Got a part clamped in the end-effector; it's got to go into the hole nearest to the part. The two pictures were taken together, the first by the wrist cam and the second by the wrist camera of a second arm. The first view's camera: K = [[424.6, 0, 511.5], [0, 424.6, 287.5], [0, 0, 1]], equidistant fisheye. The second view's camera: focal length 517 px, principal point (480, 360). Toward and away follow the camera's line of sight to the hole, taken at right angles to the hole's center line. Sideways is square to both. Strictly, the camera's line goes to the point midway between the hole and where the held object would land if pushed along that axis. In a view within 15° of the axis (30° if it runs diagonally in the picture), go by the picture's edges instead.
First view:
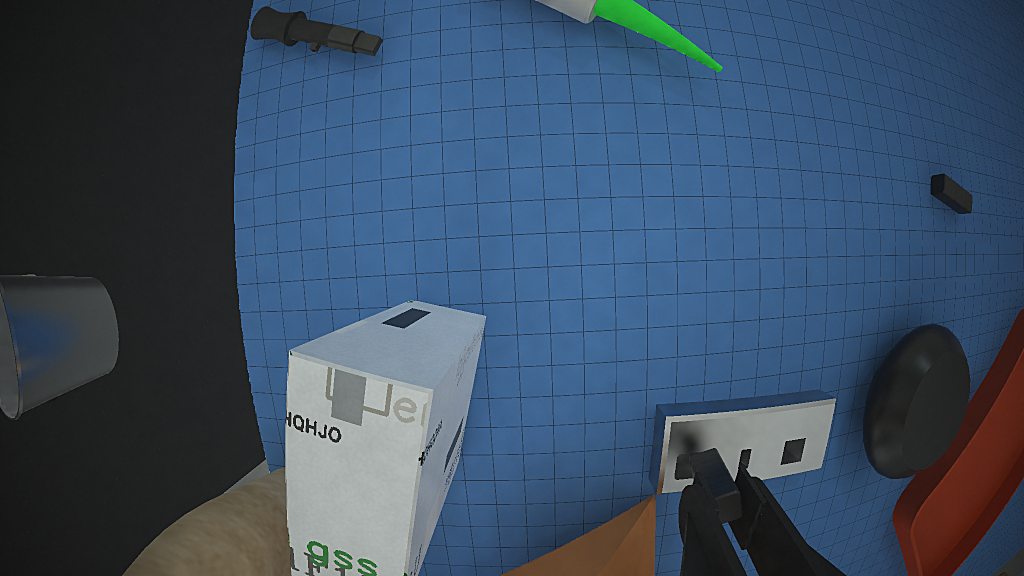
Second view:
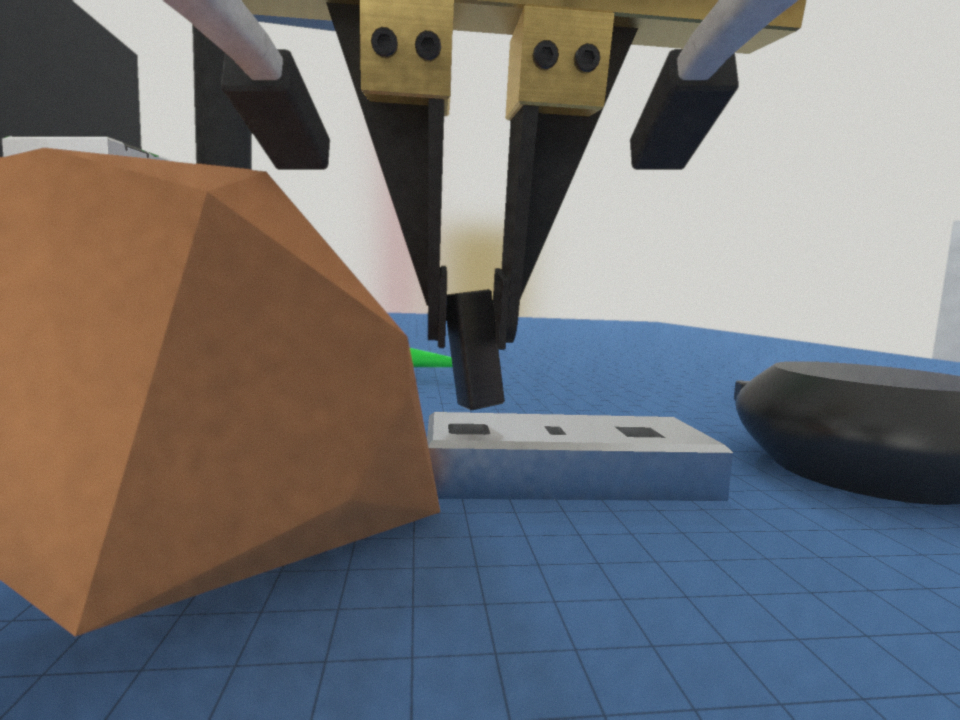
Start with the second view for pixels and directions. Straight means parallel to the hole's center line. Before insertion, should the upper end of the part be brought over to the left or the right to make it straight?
right

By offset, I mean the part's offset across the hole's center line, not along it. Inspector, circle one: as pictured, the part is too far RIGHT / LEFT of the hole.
Right

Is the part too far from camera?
Yes

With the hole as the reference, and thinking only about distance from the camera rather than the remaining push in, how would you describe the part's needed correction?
Closer to the camera
